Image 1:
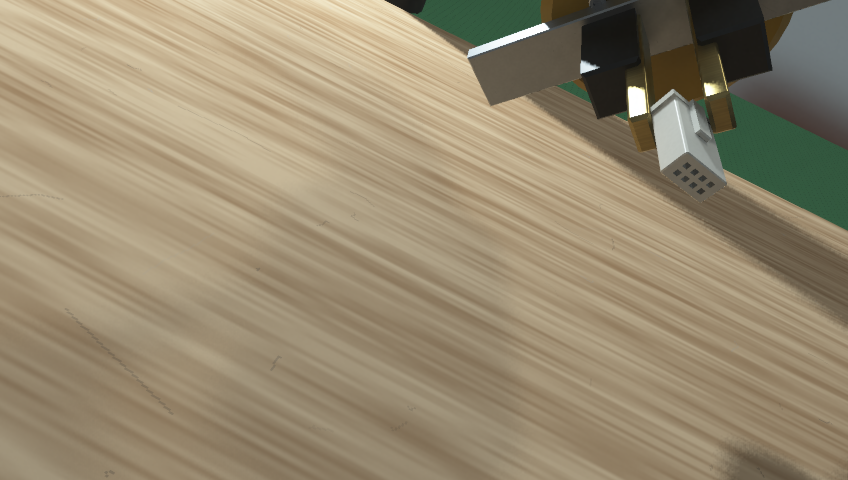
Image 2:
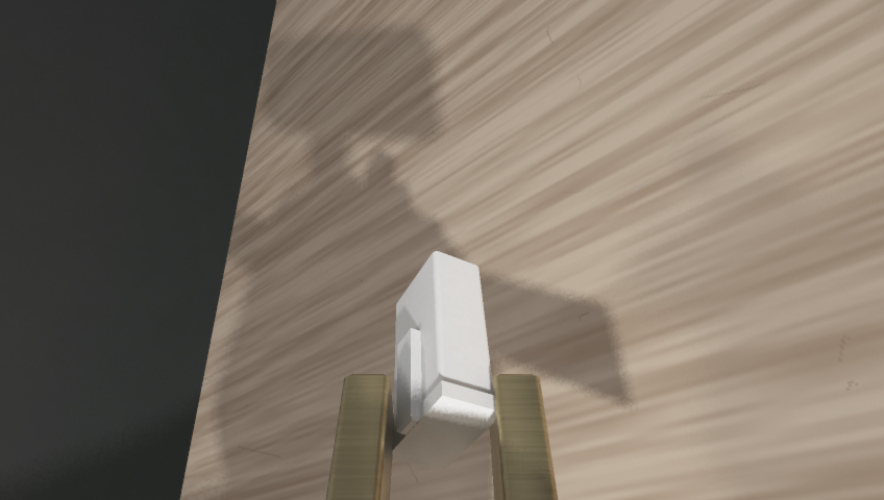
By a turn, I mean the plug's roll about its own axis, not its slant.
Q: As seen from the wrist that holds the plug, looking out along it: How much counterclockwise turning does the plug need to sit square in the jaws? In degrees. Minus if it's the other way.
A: 28

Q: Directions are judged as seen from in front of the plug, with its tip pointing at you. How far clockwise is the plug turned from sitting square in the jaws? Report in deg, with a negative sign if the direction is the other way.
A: -28
